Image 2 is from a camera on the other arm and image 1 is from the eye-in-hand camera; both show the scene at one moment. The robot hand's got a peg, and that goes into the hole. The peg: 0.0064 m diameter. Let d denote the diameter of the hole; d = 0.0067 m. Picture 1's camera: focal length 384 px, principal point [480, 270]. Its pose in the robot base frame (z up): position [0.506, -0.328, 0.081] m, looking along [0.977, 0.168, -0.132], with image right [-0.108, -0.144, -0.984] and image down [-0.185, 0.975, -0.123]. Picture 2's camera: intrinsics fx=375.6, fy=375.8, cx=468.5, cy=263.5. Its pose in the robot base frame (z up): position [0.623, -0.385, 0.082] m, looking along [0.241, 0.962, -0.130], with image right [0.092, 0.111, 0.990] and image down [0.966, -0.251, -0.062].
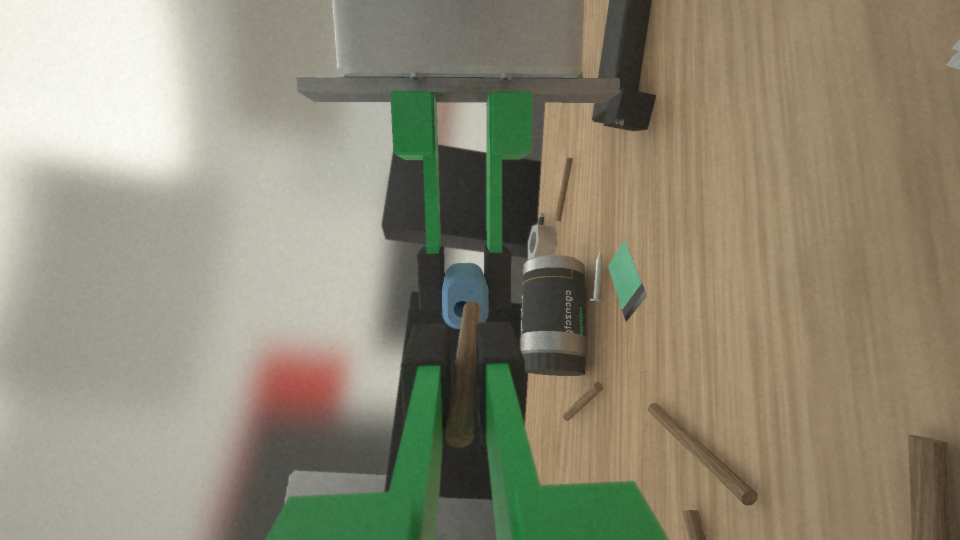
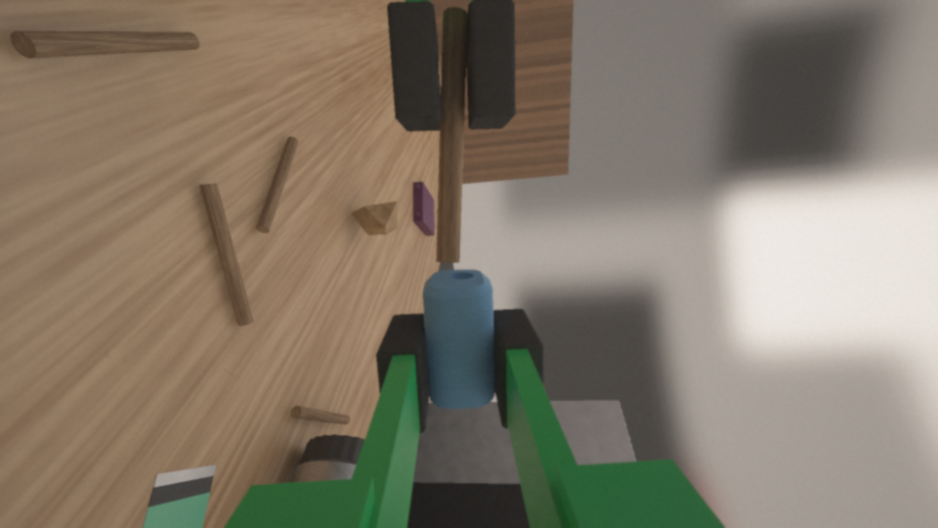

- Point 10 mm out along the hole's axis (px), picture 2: [460, 239]
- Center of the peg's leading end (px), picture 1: [471, 308]
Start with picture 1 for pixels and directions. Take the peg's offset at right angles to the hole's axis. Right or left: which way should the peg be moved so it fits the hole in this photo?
left
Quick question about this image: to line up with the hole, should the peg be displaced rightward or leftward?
It should be displaced leftward.
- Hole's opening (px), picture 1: [462, 309]
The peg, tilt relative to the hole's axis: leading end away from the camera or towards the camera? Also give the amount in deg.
Towards, 10°
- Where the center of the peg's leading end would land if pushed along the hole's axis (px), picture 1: [471, 305]
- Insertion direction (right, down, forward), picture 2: [0.03, 0.97, 0.25]
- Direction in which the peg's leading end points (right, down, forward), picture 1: [0.02, -0.35, 0.94]
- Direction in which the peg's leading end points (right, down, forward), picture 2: [-0.03, 1.00, 0.07]
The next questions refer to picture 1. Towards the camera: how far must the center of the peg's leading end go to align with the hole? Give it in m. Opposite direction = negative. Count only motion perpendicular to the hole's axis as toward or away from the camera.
-0.0011
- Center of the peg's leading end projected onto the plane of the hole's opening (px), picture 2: [448, 277]
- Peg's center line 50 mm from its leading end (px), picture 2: [453, 70]
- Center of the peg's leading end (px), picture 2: [447, 262]
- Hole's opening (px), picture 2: [462, 275]
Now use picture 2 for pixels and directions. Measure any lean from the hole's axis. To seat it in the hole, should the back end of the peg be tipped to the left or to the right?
left
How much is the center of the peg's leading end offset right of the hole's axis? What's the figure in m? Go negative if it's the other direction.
-0.0037
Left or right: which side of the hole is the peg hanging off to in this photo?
left
